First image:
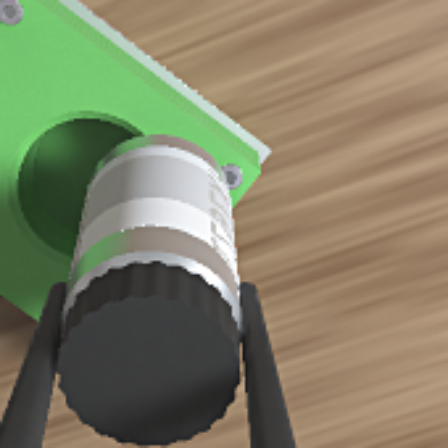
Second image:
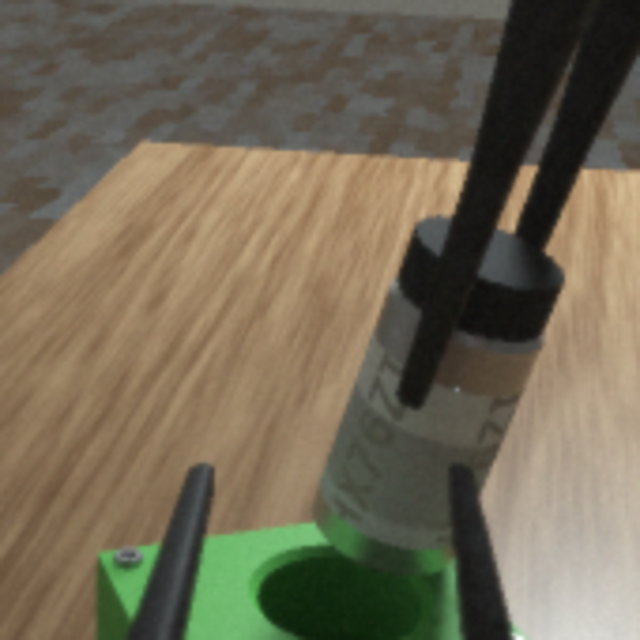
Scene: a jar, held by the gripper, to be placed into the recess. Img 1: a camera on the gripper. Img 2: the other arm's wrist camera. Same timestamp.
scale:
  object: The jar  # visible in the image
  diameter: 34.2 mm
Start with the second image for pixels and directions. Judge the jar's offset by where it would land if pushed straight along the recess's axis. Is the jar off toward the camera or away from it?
away

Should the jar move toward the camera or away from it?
toward

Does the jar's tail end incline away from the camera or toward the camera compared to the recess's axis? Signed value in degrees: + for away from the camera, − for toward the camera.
-3

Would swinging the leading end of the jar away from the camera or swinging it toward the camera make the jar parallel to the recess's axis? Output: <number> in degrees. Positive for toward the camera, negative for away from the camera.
3

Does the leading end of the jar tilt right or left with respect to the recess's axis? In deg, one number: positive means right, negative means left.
-12

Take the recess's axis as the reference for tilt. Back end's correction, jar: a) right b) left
b

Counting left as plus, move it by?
7.5 mm
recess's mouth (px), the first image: (88, 192)
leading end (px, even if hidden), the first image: (159, 197)
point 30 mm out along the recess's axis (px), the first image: (69, 222)
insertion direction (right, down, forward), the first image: [0.04, -0.25, 0.97]
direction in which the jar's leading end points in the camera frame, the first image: [0.00, -0.45, 0.89]
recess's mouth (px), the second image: (341, 592)
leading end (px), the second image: (381, 534)
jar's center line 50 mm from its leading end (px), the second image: (454, 344)
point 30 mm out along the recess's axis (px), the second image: (353, 469)
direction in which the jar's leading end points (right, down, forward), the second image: [-0.31, 0.85, 0.43]
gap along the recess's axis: 6.0 mm
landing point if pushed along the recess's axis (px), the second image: (378, 557)
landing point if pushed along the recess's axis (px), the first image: (160, 191)
